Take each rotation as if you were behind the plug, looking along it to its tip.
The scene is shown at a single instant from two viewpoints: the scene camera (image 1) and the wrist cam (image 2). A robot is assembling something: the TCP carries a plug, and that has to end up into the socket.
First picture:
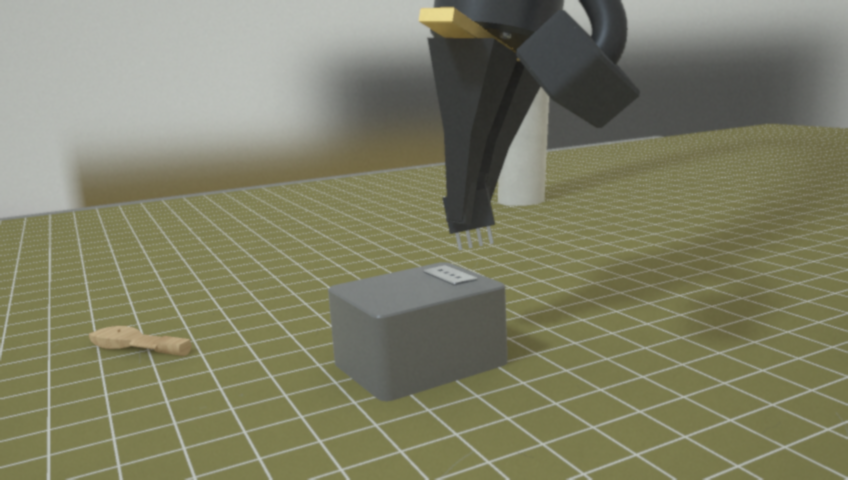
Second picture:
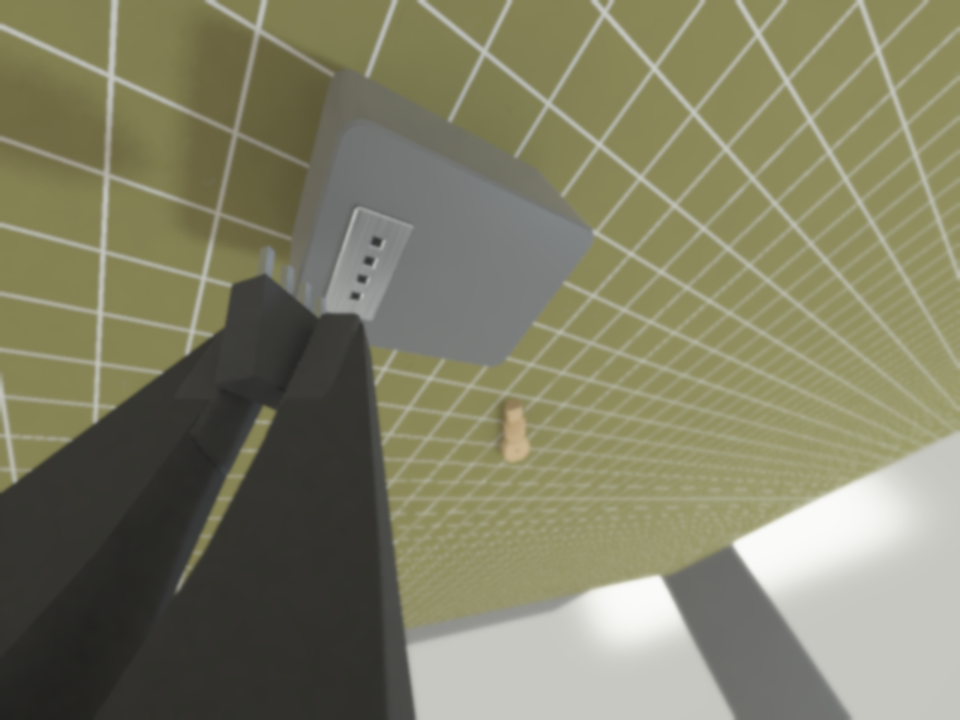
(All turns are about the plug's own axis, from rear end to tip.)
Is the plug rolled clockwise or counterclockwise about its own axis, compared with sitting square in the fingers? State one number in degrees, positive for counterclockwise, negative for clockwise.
15
